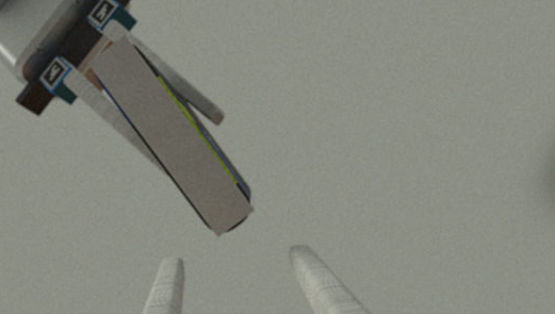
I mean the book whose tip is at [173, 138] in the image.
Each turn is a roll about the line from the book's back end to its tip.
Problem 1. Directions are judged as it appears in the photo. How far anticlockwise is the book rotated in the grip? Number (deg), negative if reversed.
-14
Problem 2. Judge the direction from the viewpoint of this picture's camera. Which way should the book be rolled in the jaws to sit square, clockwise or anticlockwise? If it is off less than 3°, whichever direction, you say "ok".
Anticlockwise
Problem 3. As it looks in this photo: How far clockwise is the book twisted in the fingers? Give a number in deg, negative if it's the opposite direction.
+14
